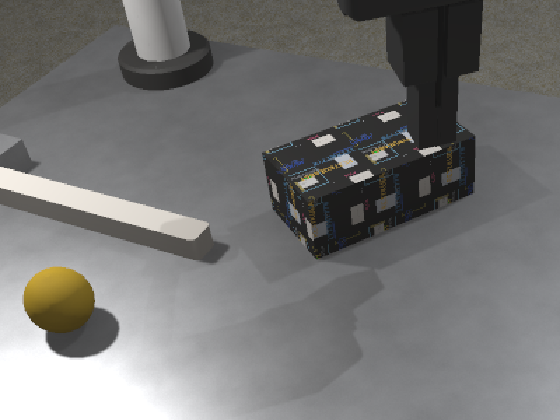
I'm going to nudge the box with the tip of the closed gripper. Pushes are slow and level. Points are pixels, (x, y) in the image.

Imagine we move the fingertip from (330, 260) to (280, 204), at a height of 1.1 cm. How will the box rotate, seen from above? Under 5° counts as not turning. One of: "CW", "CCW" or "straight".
CW
